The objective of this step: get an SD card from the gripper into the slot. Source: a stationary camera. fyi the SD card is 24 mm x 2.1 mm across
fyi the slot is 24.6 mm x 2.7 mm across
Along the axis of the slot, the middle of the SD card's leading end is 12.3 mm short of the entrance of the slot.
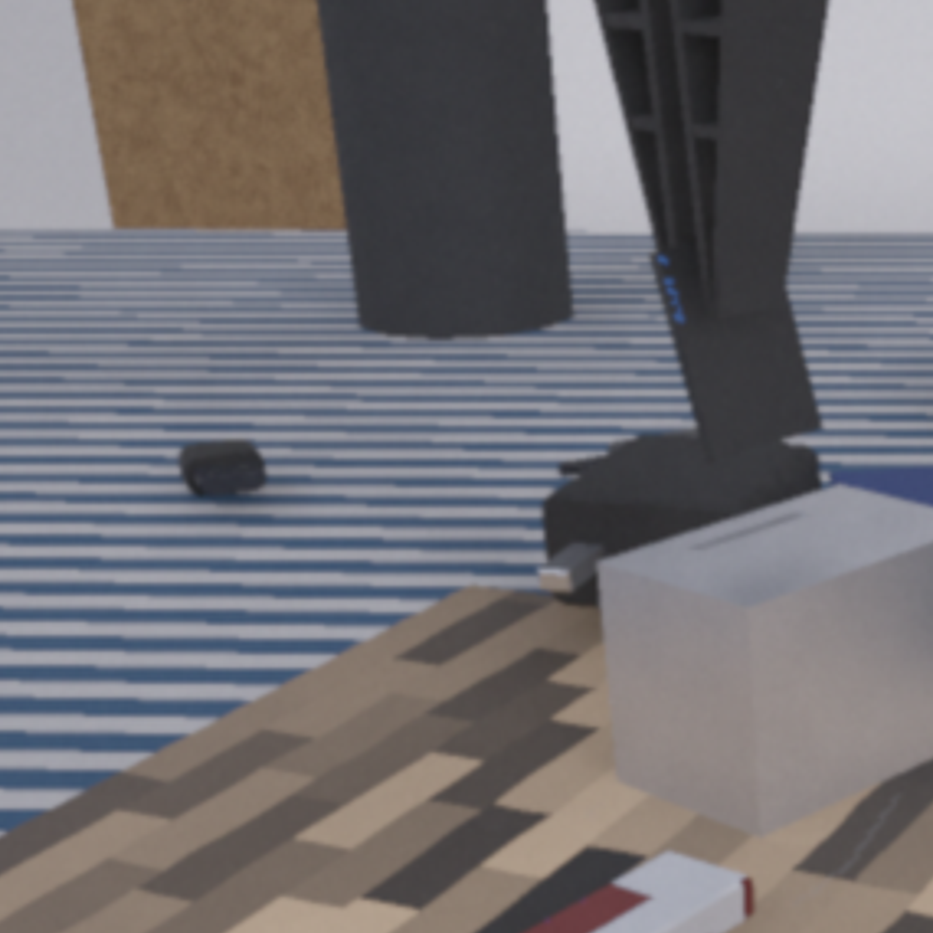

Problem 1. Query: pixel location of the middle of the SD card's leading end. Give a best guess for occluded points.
[766, 445]

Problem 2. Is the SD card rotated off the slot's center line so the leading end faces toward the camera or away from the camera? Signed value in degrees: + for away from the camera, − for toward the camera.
-13

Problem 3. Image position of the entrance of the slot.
[750, 530]

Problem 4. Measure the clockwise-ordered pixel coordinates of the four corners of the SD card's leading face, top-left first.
[706, 463], [814, 430], [823, 428], [714, 461]

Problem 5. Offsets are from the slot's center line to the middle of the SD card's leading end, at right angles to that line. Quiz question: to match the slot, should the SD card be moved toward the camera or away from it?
Toward it

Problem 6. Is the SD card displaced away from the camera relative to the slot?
Yes

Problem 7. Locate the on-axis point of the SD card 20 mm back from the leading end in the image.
[732, 317]

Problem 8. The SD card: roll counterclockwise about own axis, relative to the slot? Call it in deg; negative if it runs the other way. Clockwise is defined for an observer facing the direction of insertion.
0
